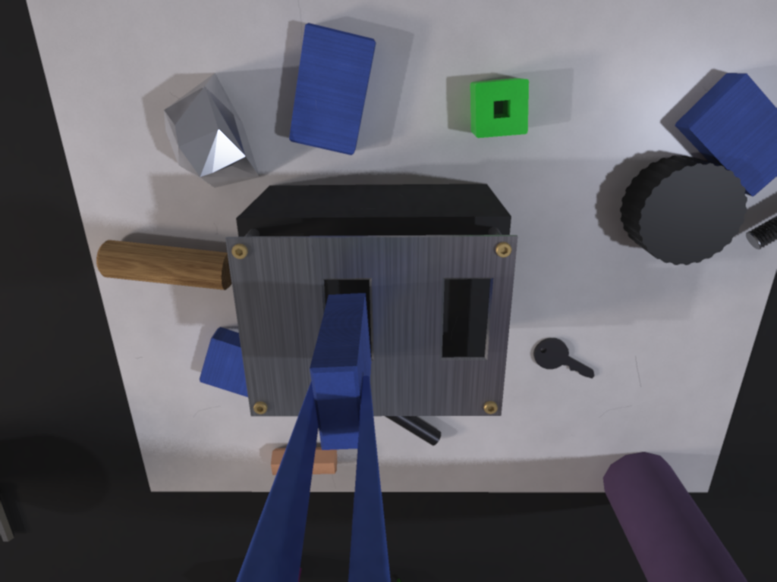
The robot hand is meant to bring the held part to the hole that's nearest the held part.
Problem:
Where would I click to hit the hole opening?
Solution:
(348, 321)

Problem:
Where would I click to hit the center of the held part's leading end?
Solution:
(350, 328)

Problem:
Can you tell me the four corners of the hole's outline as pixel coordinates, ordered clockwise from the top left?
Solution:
(323, 280), (369, 280), (371, 358), (328, 358)

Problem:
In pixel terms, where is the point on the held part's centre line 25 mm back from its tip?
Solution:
(346, 359)

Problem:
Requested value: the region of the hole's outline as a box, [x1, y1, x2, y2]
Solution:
[323, 280, 371, 358]

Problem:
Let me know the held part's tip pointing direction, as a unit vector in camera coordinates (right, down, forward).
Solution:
[0.01, -0.43, 0.90]

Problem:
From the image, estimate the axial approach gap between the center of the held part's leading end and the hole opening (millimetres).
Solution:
4

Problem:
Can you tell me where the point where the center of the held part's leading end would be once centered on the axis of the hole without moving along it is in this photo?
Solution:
(347, 324)

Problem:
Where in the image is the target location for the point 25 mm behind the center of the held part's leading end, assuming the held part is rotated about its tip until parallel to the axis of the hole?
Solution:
(345, 358)

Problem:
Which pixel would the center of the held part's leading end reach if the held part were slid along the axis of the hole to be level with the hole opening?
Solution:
(351, 324)

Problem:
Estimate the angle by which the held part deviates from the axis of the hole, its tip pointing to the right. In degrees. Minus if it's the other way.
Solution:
-1

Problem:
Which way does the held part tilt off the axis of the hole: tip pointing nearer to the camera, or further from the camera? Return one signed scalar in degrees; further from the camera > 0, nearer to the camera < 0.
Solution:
-1

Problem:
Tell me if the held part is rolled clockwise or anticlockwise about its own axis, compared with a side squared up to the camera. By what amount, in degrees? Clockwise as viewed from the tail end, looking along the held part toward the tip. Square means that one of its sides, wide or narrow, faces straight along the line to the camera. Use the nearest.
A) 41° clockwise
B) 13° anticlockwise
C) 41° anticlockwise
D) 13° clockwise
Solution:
B

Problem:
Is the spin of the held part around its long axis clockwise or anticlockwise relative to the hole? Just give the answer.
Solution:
anticlockwise

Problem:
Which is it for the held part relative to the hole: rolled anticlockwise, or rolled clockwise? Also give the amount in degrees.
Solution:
3° anticlockwise

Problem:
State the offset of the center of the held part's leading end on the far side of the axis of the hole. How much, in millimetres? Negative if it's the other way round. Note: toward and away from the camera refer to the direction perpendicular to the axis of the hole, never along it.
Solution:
2
